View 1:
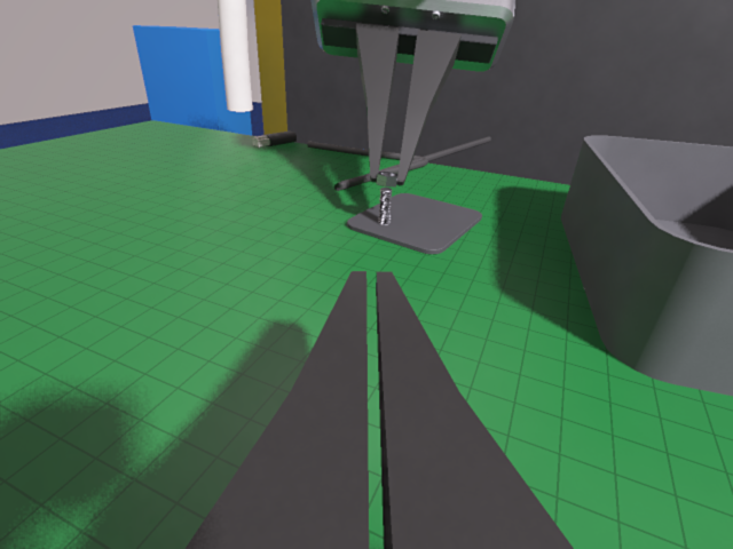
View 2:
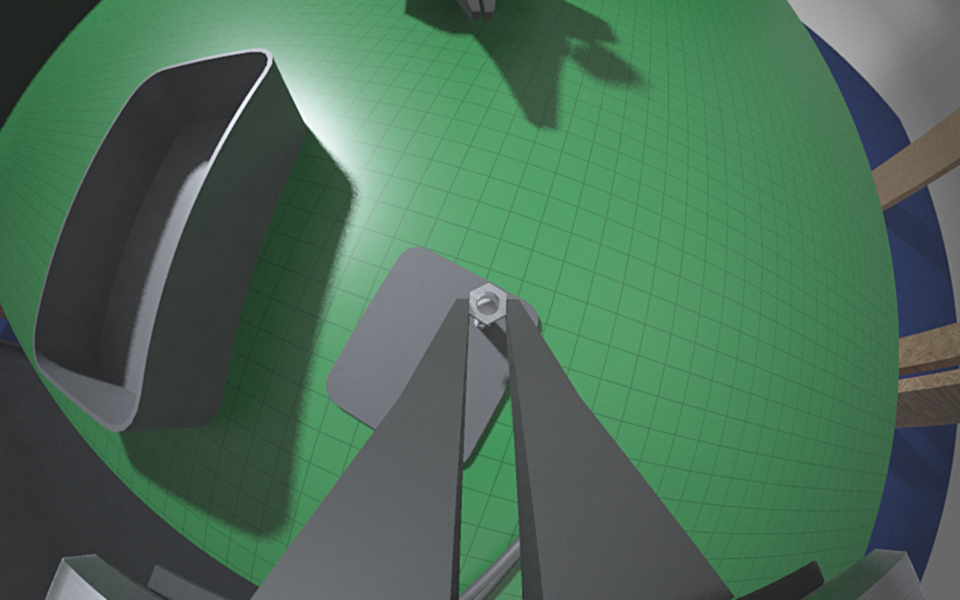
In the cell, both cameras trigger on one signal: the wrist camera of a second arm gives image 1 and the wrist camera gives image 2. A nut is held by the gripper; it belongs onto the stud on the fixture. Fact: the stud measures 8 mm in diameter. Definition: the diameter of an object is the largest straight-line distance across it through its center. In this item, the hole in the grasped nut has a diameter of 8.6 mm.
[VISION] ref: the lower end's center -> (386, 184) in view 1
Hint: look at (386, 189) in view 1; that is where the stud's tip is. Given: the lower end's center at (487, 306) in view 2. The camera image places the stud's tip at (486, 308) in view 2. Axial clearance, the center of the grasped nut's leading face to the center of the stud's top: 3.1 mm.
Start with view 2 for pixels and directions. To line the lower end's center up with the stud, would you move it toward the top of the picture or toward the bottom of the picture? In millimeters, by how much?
0.0 mm
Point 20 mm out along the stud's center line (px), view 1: (388, 158)
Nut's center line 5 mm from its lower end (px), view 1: (387, 177)
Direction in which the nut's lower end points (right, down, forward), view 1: [-0.10, 0.89, 0.44]
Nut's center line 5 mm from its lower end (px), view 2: (487, 304)
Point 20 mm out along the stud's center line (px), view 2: (491, 294)
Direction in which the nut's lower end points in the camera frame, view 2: [-0.01, 0.17, 0.99]
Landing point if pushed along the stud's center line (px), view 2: (486, 308)
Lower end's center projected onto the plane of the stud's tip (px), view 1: (386, 189)
